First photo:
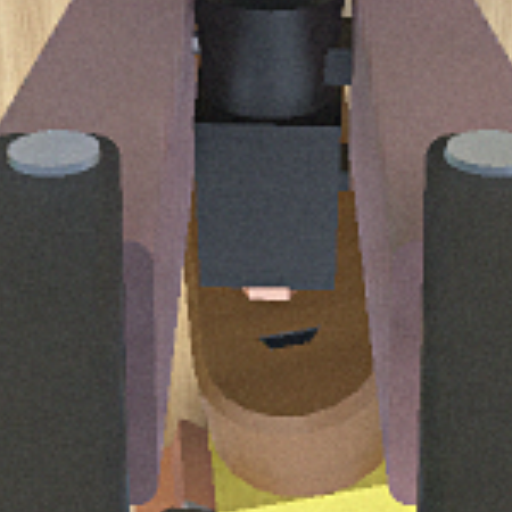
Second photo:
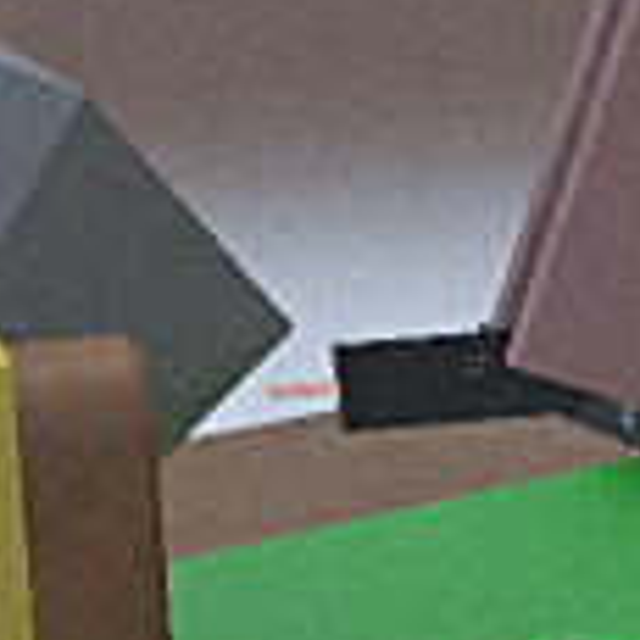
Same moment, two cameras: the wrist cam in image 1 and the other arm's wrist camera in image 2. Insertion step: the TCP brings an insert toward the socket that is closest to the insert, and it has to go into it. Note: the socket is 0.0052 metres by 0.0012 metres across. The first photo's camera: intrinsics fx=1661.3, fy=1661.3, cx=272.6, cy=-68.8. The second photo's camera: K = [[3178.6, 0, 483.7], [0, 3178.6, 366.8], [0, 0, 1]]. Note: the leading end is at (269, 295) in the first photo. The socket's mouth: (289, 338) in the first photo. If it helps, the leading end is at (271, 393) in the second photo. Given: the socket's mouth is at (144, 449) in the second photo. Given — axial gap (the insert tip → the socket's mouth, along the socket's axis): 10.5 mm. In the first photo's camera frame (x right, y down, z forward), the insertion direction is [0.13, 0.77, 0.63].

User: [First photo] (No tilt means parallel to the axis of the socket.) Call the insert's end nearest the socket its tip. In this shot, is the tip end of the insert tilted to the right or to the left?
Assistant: It's tilted to the left.

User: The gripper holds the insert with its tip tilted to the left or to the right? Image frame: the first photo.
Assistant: The tip is tilted to the left.

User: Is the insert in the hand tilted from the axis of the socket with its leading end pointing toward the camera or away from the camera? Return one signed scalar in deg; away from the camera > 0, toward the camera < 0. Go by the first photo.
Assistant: 1

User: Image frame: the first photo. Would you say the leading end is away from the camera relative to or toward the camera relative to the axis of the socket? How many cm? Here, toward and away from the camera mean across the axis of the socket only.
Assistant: 0.3 cm toward

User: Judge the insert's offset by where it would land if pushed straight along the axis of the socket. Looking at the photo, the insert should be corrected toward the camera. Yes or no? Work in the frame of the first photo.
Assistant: No
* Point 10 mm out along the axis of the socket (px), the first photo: (275, 266)
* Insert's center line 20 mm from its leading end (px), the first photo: (268, 126)
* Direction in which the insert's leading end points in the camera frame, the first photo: [0.00, 0.77, 0.63]
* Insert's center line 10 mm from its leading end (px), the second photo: (397, 382)
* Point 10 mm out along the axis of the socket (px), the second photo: (270, 436)
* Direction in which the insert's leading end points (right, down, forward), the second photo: [-0.99, 0.09, -0.10]
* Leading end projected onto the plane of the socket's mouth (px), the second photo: (140, 406)
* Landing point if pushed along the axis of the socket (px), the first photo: (284, 371)
